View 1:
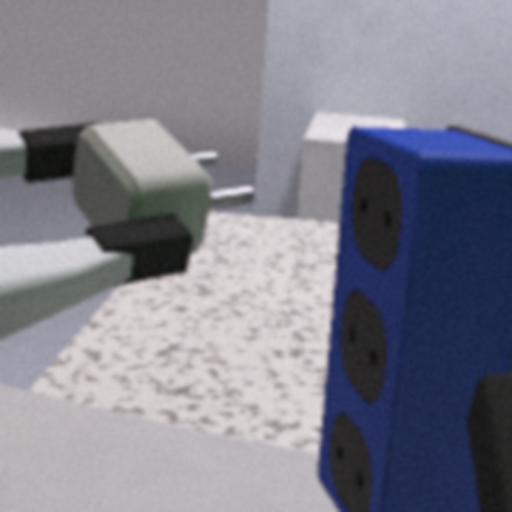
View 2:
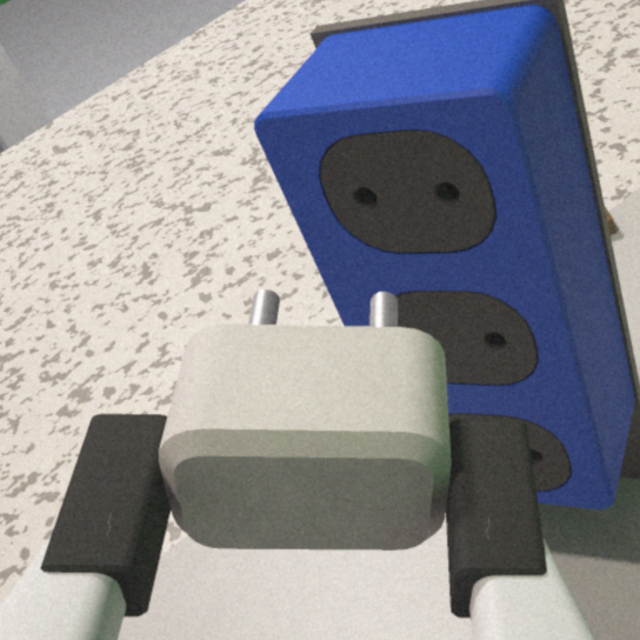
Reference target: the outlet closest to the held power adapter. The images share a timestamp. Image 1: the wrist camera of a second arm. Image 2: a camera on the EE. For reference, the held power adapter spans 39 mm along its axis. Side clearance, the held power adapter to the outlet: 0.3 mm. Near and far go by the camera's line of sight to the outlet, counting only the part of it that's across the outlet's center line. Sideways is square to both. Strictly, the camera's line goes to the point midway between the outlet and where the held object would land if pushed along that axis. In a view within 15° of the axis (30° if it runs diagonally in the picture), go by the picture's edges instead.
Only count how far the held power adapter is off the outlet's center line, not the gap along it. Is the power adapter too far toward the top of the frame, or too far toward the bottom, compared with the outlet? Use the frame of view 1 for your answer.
Too far toward the top
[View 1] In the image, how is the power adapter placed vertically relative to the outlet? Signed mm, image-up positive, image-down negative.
+9 mm
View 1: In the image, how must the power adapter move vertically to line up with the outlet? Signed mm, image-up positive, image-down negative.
-9 mm
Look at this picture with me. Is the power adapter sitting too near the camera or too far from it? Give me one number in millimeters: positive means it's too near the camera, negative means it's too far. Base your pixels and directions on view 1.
+8 mm
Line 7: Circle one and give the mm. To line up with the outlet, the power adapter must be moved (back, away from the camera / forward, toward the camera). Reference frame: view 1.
Back, away from the camera, 8 mm
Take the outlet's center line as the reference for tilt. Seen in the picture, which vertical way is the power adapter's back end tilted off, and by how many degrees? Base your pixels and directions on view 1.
Down, 7.9°
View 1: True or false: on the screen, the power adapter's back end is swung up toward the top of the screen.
False
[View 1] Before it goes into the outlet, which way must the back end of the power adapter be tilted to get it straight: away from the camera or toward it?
The back end must be tilted 18.6° away from the camera.
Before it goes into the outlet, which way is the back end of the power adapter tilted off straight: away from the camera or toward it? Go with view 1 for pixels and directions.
The back end is tilted 18.6° toward the camera.
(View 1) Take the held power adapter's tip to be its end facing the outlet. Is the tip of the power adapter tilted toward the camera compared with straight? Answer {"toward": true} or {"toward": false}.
{"toward": false}
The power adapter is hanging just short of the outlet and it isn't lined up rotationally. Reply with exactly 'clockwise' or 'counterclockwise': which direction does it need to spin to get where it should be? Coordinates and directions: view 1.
counterclockwise
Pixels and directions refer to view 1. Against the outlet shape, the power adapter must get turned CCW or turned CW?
CCW
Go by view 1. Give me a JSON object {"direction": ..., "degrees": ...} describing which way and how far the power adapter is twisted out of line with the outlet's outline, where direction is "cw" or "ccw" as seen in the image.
{"direction": "cw", "degrees": 19.9}
